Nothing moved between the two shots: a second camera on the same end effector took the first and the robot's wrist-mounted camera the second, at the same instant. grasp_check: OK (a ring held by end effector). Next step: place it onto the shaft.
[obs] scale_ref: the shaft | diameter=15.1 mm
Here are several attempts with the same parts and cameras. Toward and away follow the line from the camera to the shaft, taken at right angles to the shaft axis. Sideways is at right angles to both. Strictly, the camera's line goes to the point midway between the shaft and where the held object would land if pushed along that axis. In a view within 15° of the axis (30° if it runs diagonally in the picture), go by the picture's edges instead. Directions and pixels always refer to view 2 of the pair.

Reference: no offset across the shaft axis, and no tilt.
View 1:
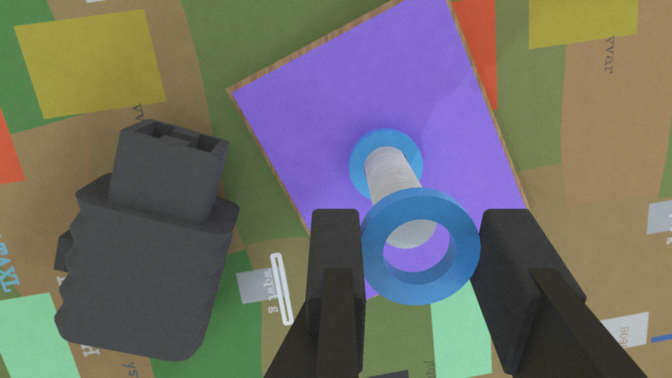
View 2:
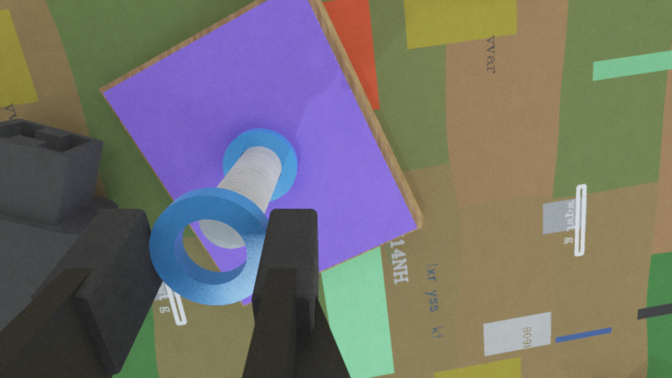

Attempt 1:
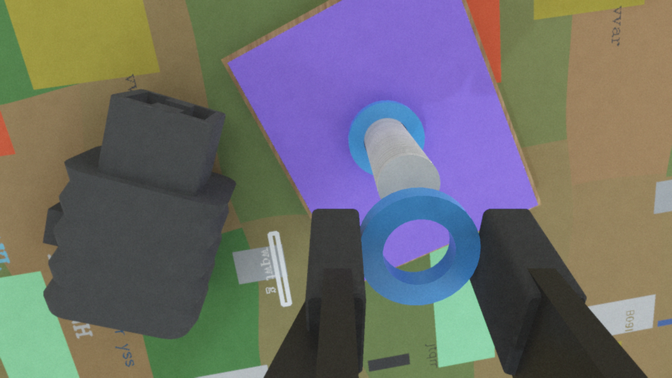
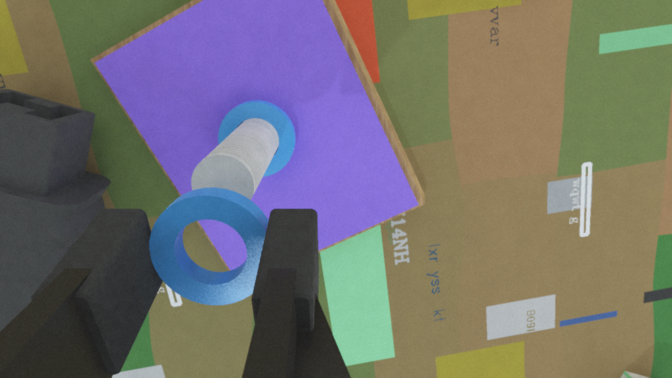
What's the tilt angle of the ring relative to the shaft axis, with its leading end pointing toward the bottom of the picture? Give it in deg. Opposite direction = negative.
0.0
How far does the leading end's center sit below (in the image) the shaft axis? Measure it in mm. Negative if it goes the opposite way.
10.1
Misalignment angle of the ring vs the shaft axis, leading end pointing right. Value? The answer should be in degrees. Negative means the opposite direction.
0.0
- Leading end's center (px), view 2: x=217, y=241
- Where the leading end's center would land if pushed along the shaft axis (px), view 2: x=227, y=223

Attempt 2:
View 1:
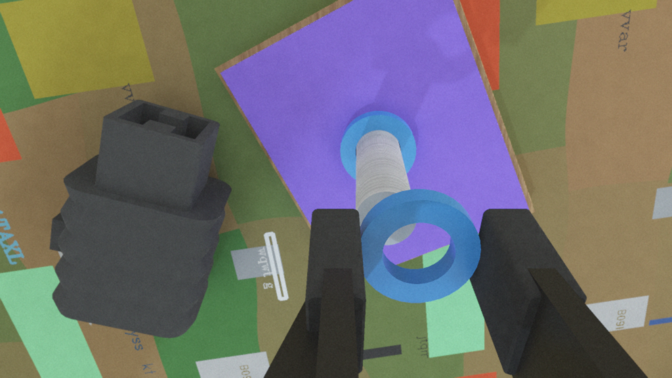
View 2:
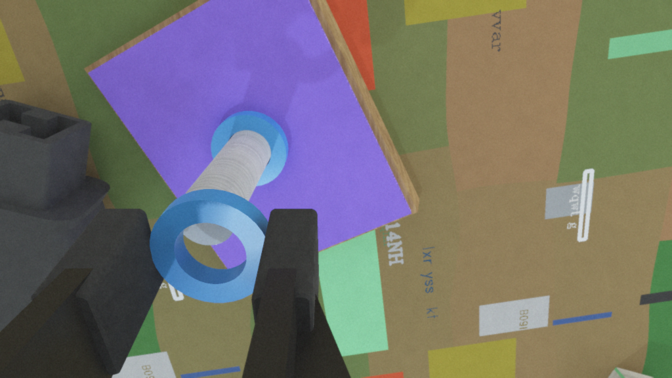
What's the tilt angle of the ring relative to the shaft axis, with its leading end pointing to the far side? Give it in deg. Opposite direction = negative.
0.0
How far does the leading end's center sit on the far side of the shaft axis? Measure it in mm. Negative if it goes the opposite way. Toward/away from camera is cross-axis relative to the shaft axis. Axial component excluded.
-3.3
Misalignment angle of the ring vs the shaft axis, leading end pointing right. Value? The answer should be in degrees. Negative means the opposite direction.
-0.6
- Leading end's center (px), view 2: x=217, y=240
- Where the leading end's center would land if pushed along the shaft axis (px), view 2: x=229, y=219
